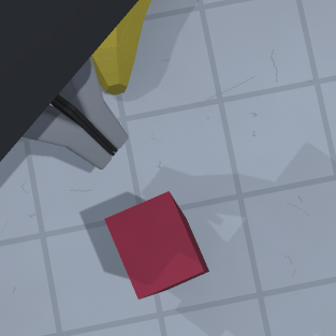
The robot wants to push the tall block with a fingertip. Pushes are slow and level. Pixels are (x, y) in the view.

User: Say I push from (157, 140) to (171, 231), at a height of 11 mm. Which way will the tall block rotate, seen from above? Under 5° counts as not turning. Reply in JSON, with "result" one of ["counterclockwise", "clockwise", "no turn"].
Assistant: {"result": "no turn"}
